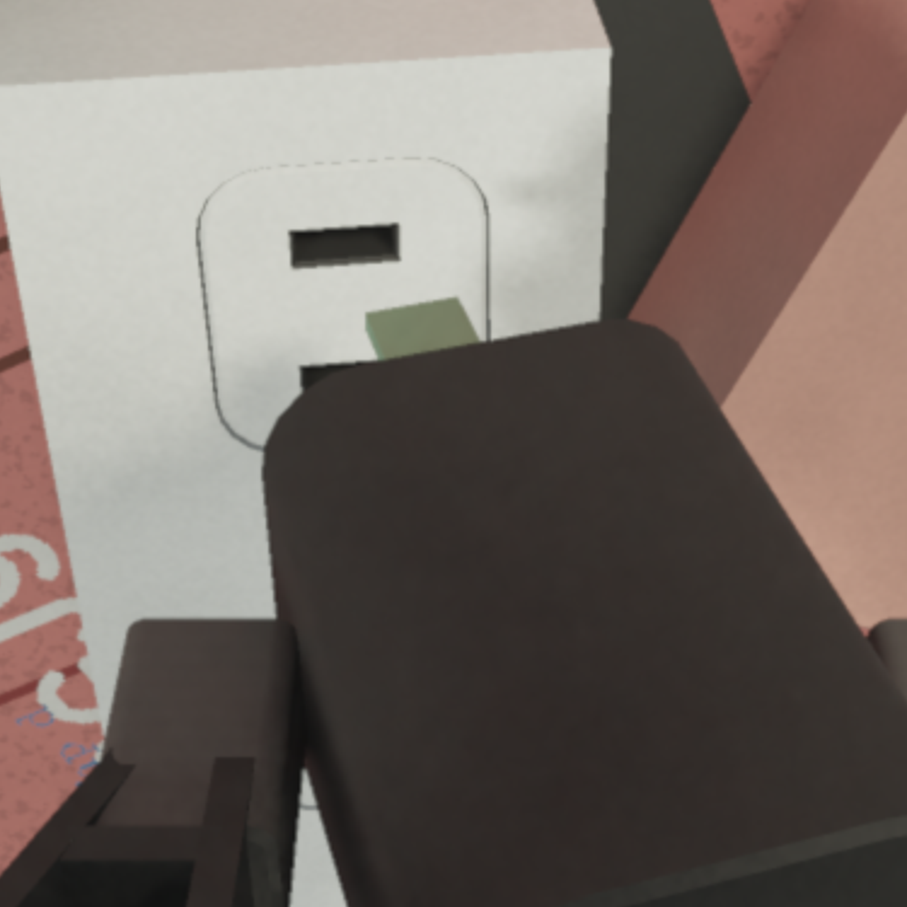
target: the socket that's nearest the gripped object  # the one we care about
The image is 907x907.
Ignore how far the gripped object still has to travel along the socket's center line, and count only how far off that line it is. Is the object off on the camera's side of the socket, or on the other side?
the camera's side

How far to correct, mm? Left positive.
4 mm

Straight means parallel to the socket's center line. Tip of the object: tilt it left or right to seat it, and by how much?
Right by 9.6°
